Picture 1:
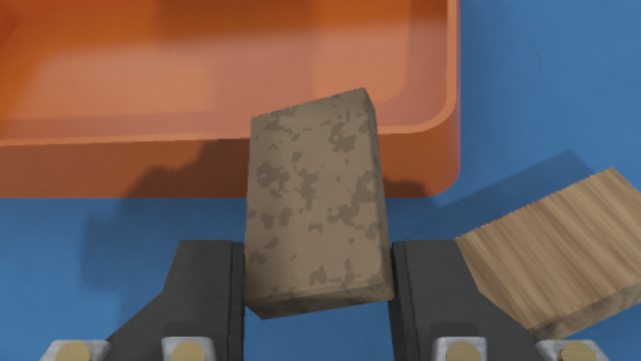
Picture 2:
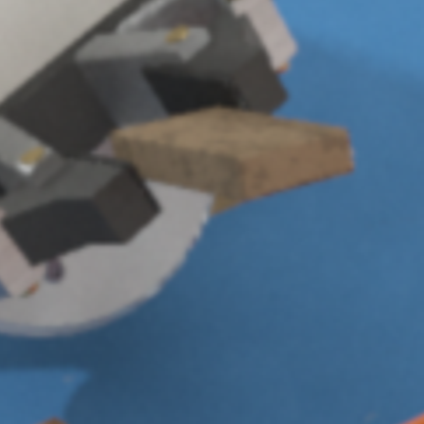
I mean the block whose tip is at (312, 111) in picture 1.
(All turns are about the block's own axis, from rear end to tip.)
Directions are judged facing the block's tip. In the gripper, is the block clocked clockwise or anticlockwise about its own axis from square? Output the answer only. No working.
clockwise
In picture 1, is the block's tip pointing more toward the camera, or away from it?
away
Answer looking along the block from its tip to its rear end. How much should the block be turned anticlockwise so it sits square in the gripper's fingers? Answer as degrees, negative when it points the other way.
+23.7
